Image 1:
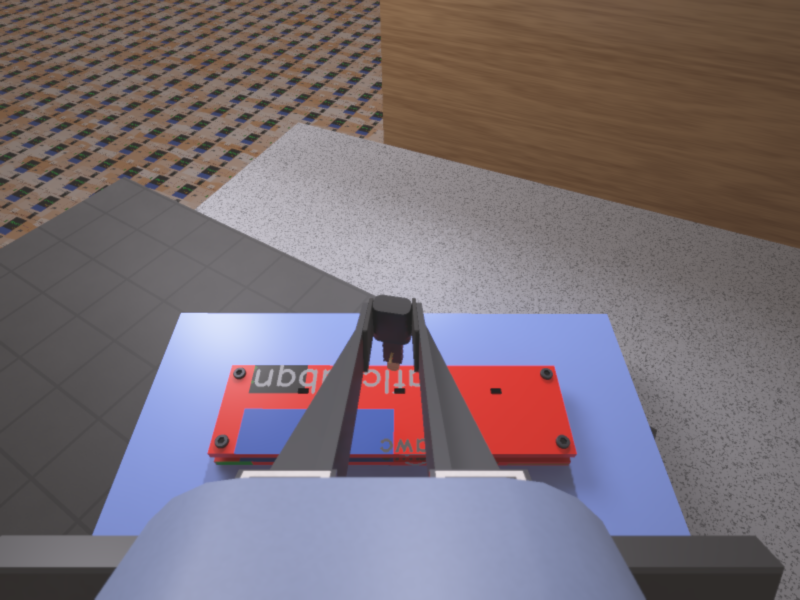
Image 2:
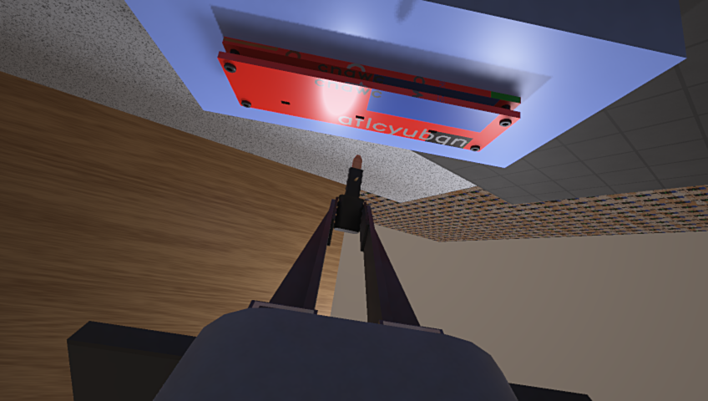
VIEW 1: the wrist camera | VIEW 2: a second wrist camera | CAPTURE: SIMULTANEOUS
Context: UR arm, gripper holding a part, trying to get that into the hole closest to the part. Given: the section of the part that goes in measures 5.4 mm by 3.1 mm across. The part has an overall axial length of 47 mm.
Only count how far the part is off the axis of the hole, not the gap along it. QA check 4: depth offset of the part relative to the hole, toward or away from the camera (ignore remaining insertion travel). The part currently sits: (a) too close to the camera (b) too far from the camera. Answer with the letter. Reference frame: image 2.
a
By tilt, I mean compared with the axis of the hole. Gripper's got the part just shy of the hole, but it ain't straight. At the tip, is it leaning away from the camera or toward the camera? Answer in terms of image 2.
Away
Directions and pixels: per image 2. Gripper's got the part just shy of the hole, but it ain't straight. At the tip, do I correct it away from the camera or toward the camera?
Toward
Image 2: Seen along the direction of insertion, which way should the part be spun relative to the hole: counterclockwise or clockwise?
It should be spun counterclockwise.
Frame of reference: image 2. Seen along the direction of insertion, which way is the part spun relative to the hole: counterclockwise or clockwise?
It's spun clockwise.
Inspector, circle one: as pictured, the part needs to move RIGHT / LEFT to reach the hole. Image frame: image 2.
Left
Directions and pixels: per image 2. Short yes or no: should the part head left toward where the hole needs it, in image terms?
Yes
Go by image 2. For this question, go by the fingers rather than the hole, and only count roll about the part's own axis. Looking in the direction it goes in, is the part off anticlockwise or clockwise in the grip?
clockwise
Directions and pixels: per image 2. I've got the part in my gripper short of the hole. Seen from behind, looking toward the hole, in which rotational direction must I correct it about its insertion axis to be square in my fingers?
Counter-clockwise
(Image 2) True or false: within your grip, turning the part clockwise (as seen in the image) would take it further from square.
True
